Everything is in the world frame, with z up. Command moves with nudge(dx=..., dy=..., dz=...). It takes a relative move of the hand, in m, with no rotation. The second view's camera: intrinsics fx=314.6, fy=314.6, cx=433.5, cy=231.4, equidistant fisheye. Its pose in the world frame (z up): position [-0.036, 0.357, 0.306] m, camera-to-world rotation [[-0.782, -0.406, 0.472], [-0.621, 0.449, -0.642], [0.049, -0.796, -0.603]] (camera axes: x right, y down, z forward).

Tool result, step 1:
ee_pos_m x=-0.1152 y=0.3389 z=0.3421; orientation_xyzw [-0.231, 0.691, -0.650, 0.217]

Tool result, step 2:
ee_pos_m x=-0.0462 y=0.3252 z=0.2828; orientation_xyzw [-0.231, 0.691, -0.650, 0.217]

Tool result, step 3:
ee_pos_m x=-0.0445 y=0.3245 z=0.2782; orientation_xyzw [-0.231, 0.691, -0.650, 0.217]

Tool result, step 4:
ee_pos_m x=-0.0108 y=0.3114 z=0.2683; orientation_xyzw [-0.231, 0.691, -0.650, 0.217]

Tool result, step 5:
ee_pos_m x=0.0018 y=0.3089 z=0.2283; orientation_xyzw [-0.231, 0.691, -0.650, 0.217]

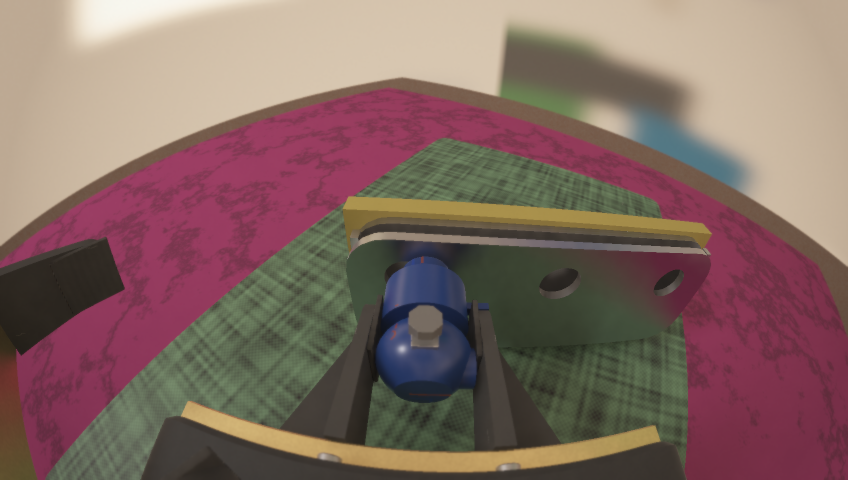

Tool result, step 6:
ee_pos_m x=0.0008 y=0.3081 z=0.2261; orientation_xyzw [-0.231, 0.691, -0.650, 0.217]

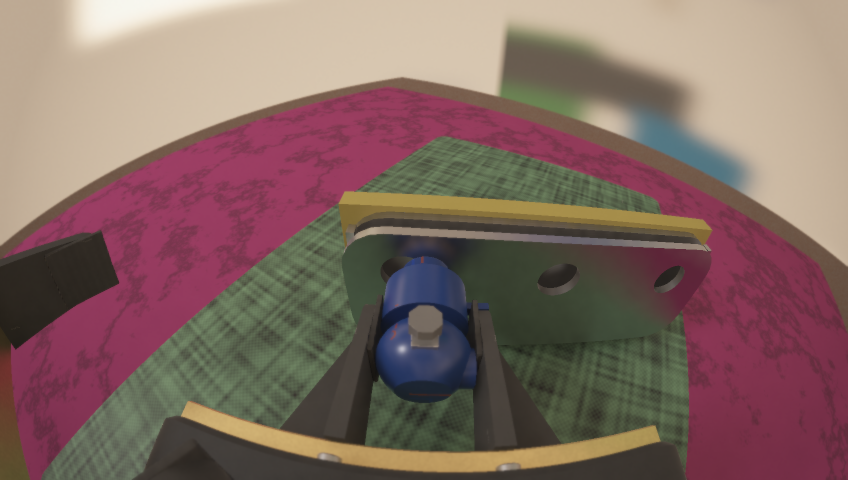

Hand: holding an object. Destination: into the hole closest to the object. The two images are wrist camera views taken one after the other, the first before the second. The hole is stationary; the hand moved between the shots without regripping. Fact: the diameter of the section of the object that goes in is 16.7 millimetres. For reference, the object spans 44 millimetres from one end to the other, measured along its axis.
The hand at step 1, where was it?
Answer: x=-0.1152 y=0.3389 z=0.3421
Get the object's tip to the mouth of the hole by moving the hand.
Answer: nudge(dx=0.0063, dy=0.0043, dz=-0.0013)
